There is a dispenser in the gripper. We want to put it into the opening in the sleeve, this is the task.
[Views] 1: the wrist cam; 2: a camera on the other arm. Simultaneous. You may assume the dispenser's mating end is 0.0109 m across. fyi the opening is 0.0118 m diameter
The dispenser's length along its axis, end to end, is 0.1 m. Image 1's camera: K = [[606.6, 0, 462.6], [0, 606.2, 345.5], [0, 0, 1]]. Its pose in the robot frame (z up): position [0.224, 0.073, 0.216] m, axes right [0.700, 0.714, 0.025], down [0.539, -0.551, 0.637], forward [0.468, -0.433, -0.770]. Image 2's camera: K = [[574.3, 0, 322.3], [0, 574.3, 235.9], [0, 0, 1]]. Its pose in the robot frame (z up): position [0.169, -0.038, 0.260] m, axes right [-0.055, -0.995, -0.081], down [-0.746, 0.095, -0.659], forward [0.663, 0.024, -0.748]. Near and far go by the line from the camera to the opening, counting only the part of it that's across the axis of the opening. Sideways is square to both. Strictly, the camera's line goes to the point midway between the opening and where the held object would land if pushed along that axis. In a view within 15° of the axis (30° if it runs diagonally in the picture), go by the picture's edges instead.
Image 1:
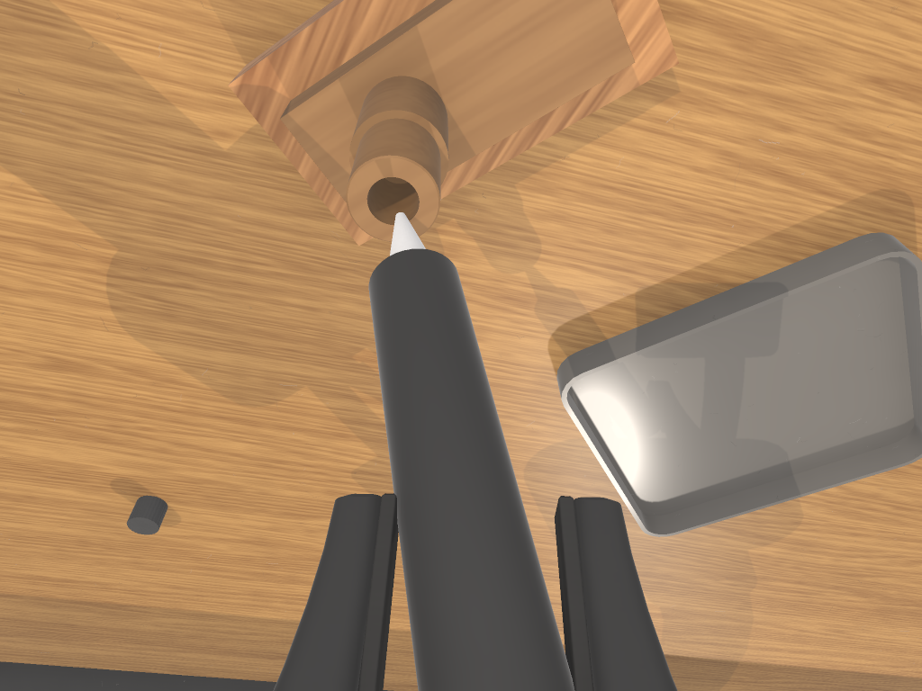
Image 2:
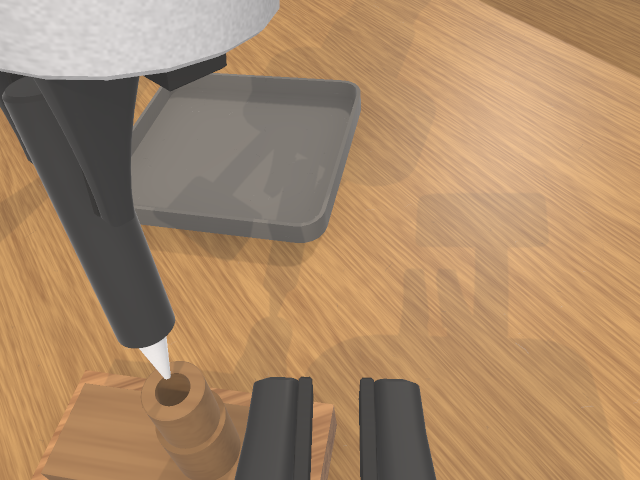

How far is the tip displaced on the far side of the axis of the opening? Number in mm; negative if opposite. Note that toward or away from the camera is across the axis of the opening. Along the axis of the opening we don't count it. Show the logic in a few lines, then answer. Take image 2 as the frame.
Image 2: tip at (167, 376), opening at (172, 389)
Image 1: tip at (400, 216), opening at (393, 201)
Let g be the gap along the axis, d the offset away from image 2's camera, and s the offset to the right in image 2
s ≈ 0.6 mm
In image 2 it looks 4.4 mm out along the axis: 0.53 g + 0.85 d = 4.4
In image 1 it looks 2.0 mm across the axis (right is positive): 1.0 d - 0.02 s = 2.0
Solving: g = 5.1 mm, d = 2.0 mm
=> 2.0
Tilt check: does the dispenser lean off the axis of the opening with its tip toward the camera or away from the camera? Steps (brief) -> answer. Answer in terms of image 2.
If it were straight, the dispenser would be seen about 34° from end-on
It's seen about 45° from end-on
Its back end leans 45 - 34 = 11° away from the camera, so its tip points toward the camera
=> Toward
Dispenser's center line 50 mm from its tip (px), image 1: (435, 390)
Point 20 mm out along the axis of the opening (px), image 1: (386, 247)
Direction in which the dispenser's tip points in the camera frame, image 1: [-0.18, -0.72, 0.67]
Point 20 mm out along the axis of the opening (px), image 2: (154, 358)
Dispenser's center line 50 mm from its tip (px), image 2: (116, 257)
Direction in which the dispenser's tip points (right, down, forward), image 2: [0.12, 0.79, 0.60]
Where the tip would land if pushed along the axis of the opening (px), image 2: (171, 383)
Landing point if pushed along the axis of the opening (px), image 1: (401, 205)
